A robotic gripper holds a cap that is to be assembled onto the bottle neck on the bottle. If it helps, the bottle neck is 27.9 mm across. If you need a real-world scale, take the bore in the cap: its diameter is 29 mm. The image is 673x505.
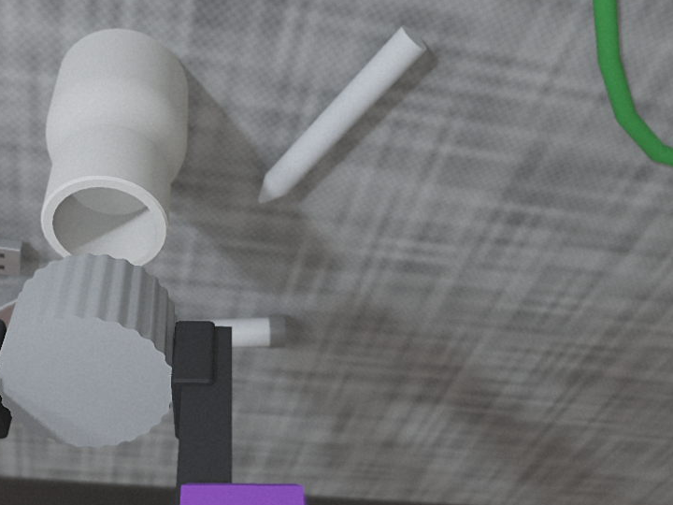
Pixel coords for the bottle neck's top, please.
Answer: [105, 228]
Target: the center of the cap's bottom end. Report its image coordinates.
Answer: [97, 320]
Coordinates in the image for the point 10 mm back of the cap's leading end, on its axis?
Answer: [92, 351]
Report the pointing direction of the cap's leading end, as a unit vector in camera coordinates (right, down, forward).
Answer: [-0.05, -0.60, 0.80]
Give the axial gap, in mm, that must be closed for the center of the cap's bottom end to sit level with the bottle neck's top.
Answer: 22.7 mm
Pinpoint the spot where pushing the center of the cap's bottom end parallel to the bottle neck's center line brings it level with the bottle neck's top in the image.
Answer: [107, 246]
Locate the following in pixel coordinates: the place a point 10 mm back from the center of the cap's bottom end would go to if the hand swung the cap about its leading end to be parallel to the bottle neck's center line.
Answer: [92, 358]
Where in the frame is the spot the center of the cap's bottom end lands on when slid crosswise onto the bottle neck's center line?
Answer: [95, 302]
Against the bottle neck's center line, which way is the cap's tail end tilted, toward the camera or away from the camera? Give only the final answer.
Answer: Toward
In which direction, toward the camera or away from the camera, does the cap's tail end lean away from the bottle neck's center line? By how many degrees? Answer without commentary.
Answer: 10° toward
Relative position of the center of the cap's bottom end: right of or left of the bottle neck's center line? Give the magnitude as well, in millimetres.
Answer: 0.9 mm right
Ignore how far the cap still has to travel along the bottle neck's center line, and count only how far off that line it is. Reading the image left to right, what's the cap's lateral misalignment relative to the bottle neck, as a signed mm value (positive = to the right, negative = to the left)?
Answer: +0.9 mm
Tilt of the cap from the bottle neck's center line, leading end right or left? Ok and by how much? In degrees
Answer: 1° right
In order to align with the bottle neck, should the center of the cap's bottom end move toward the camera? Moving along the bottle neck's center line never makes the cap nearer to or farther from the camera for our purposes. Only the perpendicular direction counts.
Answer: Yes
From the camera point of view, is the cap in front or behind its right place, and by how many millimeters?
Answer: Behind, 5.1 mm
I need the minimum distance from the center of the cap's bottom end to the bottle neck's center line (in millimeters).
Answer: 5.2
